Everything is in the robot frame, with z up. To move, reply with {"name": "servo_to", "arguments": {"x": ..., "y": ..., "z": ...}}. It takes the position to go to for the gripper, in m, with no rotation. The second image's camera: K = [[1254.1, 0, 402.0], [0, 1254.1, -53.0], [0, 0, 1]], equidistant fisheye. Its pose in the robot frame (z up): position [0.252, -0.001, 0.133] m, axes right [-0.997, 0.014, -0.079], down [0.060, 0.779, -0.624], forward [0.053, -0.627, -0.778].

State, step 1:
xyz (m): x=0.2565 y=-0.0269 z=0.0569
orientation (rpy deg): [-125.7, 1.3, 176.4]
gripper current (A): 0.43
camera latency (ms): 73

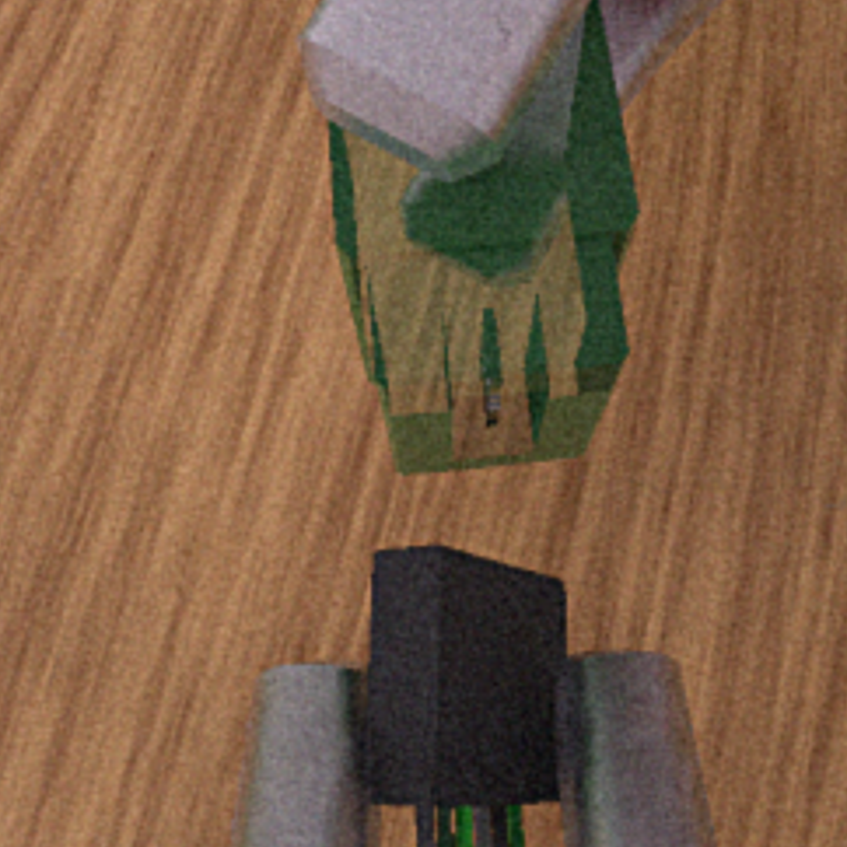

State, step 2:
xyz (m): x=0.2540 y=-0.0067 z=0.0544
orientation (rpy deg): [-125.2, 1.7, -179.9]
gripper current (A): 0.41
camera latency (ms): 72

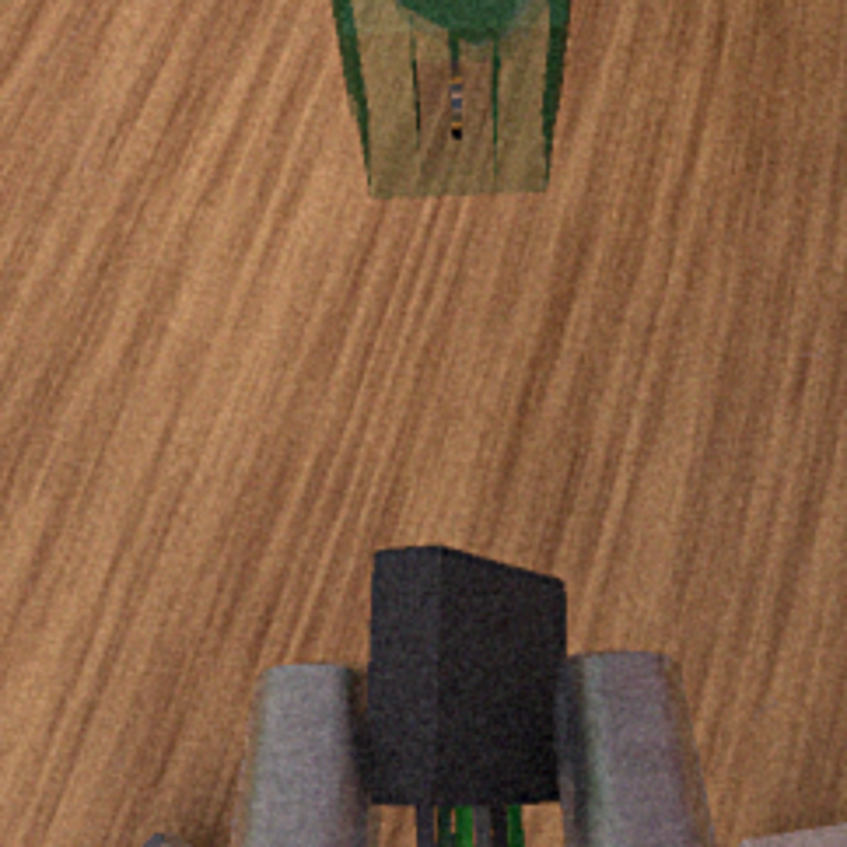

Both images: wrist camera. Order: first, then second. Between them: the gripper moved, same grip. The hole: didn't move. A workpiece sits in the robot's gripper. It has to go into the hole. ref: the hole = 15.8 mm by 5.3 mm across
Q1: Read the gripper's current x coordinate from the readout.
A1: 0.2540 m

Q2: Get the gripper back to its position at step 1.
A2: {"name": "servo_to", "arguments": {"x": 0.2565, "y": -0.0269, "z": 0.0569}}

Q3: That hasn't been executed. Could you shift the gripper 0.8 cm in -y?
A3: {"name": "servo_to", "arguments": {"x": 0.2540, "y": -0.0147, "z": 0.0544}}

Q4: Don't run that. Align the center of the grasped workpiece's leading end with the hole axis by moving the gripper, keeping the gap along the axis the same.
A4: {"name": "servo_to", "arguments": {"x": 0.2539, "y": -0.0065, "z": 0.0592}}
